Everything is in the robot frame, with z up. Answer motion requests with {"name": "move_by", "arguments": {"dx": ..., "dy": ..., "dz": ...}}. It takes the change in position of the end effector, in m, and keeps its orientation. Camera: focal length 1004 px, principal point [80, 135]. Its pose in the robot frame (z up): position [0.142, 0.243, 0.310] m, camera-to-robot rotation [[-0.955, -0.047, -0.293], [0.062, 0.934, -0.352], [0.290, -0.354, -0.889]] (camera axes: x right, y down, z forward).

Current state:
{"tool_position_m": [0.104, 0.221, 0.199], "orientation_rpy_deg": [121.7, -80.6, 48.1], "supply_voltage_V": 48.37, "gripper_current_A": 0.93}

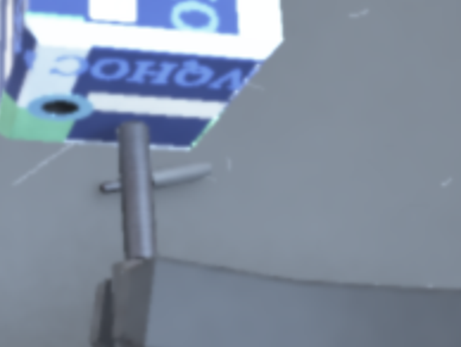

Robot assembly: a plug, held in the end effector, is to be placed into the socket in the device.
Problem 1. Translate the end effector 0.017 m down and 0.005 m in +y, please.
{"name": "move_by", "arguments": {"dx": 0.000, "dy": 0.005, "dz": -0.017}}
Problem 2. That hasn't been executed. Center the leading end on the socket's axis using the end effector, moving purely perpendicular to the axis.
{"name": "move_by", "arguments": {"dx": 0.010, "dy": -0.001, "dz": 0.002}}
